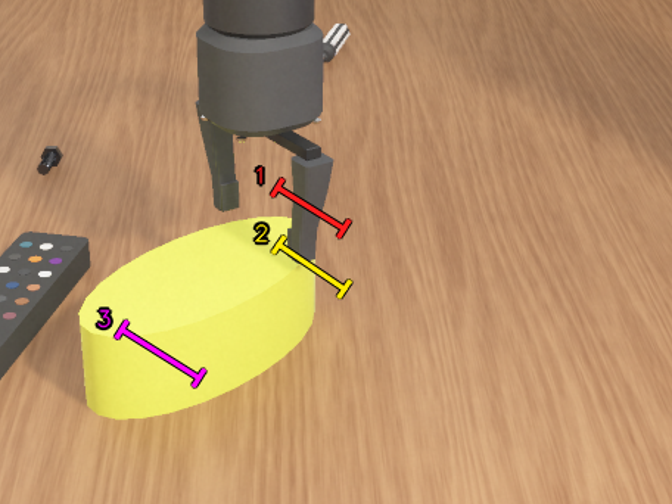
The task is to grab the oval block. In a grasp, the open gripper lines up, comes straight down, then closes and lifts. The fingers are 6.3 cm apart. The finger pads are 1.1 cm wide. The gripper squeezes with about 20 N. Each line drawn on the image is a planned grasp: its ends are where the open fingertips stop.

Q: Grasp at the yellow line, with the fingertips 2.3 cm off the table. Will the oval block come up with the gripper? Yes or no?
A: No
